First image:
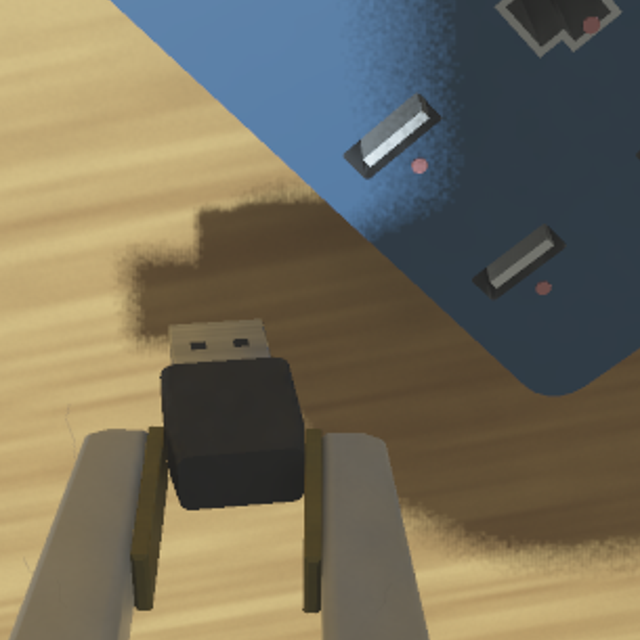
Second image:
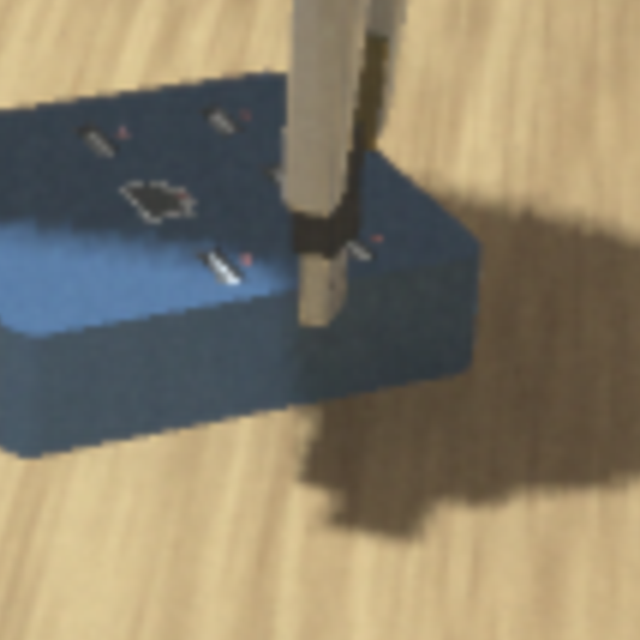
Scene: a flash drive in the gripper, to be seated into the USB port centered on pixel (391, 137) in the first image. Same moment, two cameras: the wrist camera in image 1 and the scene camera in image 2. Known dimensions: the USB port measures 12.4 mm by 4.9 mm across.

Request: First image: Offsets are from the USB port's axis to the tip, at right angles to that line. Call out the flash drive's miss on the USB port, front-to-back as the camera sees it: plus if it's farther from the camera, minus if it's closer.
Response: +23 mm

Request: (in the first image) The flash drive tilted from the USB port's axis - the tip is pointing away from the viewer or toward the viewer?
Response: Away

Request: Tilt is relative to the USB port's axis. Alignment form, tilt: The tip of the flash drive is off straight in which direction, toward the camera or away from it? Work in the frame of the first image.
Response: The tip is off straight by 3° away from the camera.

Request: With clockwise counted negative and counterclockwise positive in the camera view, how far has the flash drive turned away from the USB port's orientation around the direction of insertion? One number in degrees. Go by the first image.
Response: -44°

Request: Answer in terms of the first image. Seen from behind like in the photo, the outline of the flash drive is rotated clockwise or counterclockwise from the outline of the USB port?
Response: clockwise

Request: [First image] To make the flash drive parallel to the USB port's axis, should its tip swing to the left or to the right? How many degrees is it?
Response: Right, 6°

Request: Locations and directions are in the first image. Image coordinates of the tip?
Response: [215, 336]

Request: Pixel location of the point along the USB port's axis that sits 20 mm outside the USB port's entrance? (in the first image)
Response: [407, 219]

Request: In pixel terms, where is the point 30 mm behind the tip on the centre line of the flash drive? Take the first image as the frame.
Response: [241, 475]

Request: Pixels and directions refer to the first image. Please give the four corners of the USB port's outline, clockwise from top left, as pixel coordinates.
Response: [340, 155], [417, 91], [443, 118], [367, 181]

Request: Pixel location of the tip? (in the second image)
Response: [322, 313]

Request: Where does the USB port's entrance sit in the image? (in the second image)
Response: [219, 266]

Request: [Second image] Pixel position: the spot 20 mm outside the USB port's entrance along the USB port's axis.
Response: [227, 158]

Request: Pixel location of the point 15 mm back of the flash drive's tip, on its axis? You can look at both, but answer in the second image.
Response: [326, 224]

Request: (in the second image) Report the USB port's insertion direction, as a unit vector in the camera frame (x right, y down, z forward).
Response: [-0.08, 0.96, 0.25]

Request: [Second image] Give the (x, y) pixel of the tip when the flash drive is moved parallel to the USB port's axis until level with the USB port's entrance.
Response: [318, 352]

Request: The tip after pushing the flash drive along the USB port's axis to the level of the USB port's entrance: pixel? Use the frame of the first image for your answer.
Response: [216, 305]

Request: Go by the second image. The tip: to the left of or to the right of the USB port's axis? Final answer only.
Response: Right

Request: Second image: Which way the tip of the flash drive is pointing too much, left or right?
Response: It points too much to the right.
